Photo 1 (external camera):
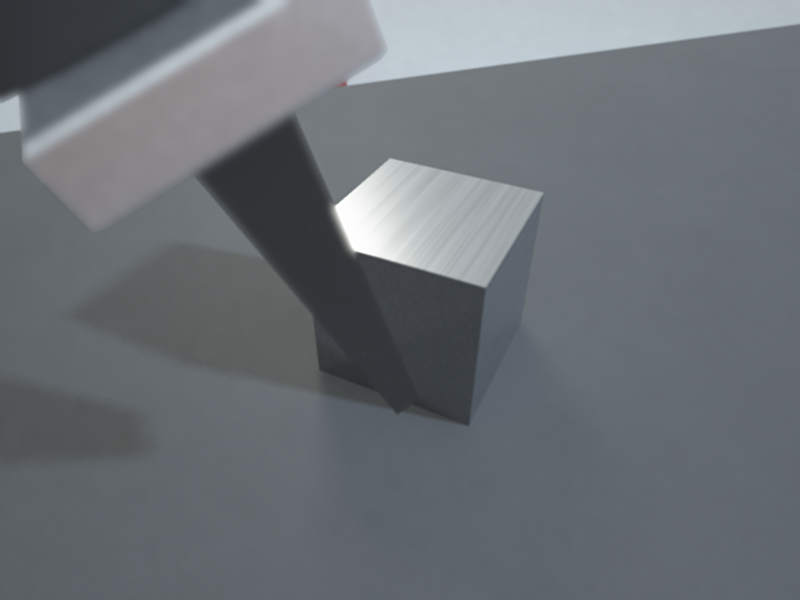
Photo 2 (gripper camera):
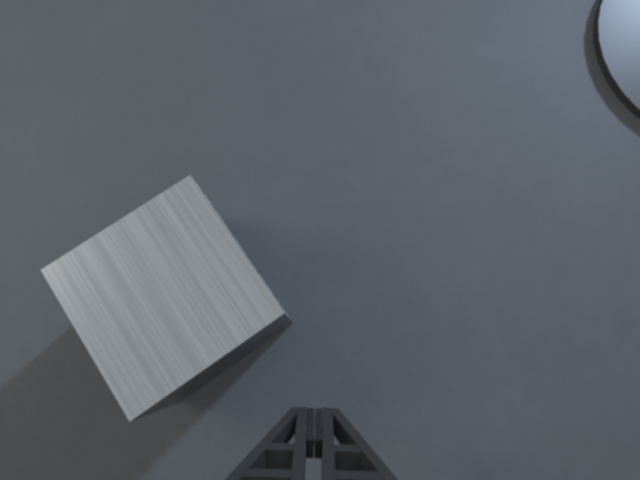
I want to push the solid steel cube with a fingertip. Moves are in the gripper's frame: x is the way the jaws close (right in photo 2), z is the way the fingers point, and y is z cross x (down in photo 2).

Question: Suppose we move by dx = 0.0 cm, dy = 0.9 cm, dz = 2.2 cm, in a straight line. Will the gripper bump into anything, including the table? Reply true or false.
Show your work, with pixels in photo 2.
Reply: Path of the gripper's tip: (314, 416) to (315, 407)
Height above the table: 3.9 cm to 1.5 cm
Nothing is in the way.
Answer: false

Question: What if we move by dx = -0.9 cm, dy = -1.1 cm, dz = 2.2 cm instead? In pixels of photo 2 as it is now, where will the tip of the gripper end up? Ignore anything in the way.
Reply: (289, 347)

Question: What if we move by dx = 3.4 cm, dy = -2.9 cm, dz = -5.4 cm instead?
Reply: (526, 426)

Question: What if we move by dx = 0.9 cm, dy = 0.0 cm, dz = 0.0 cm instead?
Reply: (347, 417)

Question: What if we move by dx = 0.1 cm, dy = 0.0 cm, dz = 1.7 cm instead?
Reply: (317, 389)

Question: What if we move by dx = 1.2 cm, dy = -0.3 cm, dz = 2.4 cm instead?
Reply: (353, 370)
